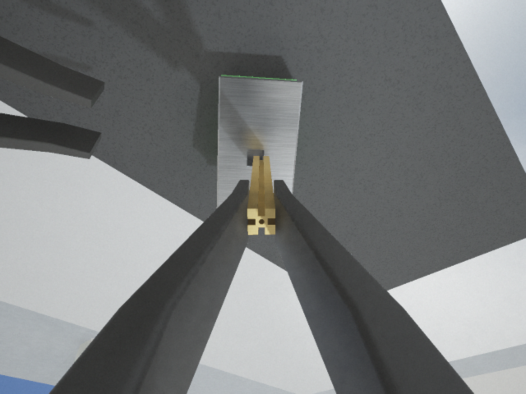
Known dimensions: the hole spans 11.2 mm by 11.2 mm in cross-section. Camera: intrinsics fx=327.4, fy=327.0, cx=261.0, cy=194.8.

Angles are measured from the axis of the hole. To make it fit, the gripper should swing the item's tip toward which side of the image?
Left
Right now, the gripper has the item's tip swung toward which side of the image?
Right
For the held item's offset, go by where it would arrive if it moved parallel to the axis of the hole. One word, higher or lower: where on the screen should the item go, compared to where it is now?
higher
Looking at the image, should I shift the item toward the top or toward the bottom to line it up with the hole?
Shift it toward the top of the image.
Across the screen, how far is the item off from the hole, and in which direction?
3.7 mm to the right
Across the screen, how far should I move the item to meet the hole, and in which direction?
3.7 mm to the left
